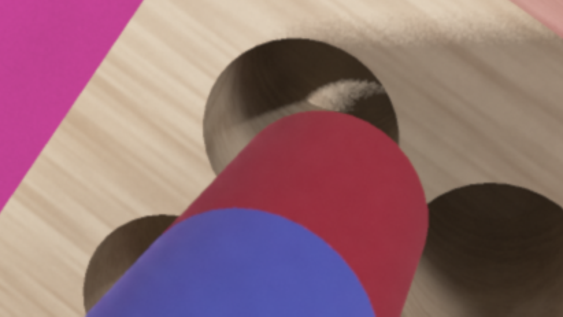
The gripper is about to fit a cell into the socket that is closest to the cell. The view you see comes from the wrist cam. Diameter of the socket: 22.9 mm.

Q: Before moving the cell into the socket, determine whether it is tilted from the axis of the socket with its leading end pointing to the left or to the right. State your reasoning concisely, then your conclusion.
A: Leading end at (327, 207)
20 mm back along its center line: (278, 288)
If it were straight, that would be at (297, 299)
The difference has a component of 21.6 px to the left
At about 11.69 px/mm, that's 21.6 / 11.69 = 1.8 mm
Its rear end leans asin(1.8 / 20) = 5° that way, so its leading end points to the right
Final answer: right
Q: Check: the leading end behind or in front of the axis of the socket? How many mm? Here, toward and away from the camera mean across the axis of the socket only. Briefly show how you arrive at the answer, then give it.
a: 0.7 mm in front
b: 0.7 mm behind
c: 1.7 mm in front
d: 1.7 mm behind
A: Leading end at (327, 207), socket at (299, 134)
Gap along the axis ≈ 11.7 mm
Pushed straight in, it lands at (340, 167)
Its miss has a component of 14.1 px away from the viewer
Scale that way ≈ 8.22 px/mm
Offset = 14.1 / 8.22 = 1.7 mm
Final answer: d
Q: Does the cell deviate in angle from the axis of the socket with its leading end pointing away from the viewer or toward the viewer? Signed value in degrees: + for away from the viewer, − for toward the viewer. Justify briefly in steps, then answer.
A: Leading end at (327, 207)
20 mm back along its center line: (278, 288)
If it were straight, that would be at (297, 299)
The difference has a component of 1.4 px toward the viewer
At about 10.55 px/mm, that's 1.4 / 10.55 = 0.1 mm
Its rear end leans asin(0.1 / 20) = 0° that way
Final answer: 0
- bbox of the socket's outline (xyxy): [202, 37, 399, 229]
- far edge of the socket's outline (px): (266, 220)
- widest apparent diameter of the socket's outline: 201 px
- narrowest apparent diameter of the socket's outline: 186 px
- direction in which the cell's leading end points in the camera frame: [0.30, -0.10, 0.95]
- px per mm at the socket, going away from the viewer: 8.2
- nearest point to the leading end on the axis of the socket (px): (282, 171)
